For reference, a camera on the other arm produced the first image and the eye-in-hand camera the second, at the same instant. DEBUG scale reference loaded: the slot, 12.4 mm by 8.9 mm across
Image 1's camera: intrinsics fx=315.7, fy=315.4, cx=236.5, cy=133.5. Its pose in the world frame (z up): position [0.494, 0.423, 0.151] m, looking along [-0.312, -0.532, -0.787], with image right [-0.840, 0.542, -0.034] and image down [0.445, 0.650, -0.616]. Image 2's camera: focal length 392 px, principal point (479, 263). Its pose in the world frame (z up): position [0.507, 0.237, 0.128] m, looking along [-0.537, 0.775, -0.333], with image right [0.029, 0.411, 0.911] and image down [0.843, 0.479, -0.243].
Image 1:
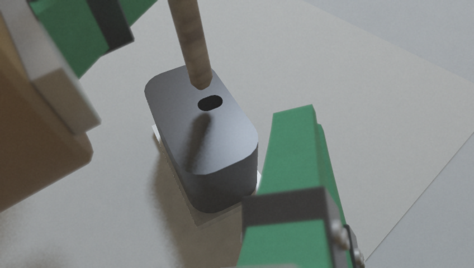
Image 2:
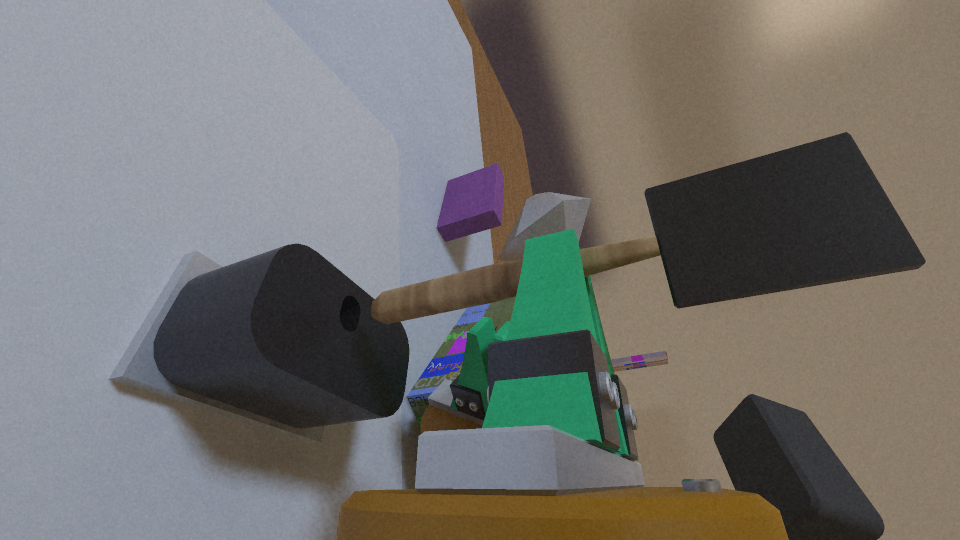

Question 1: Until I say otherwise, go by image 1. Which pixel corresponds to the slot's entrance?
(210, 102)
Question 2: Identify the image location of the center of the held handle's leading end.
(203, 85)
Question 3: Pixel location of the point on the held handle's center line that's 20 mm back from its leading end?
(194, 48)
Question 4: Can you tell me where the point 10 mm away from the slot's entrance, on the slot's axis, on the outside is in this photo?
(208, 87)
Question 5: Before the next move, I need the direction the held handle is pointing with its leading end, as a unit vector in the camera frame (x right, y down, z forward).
[0.10, 0.62, 0.77]
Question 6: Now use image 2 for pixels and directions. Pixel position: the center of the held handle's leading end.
(376, 309)
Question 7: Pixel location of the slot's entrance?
(350, 313)
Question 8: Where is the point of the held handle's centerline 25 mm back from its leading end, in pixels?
(444, 294)
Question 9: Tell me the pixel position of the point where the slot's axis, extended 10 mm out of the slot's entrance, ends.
(375, 307)
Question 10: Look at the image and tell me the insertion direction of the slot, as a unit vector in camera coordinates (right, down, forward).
[-0.91, 0.24, 0.33]
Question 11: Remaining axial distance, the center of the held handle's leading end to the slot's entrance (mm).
11 mm
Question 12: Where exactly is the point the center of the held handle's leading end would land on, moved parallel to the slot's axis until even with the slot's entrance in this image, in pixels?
(347, 316)
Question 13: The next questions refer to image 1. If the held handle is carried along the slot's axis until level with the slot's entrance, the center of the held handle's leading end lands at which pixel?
(206, 103)
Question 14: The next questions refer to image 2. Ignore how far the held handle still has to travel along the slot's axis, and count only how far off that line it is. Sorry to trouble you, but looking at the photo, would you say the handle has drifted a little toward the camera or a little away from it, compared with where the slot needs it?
toward
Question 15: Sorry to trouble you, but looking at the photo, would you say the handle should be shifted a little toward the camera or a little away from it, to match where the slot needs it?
away
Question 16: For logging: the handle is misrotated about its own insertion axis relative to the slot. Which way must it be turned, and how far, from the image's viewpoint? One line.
clockwise 12 degrees
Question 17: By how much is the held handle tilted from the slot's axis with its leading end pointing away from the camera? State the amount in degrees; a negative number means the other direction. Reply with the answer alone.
+4
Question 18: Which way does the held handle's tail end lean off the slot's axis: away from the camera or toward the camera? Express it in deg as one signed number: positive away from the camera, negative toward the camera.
-4
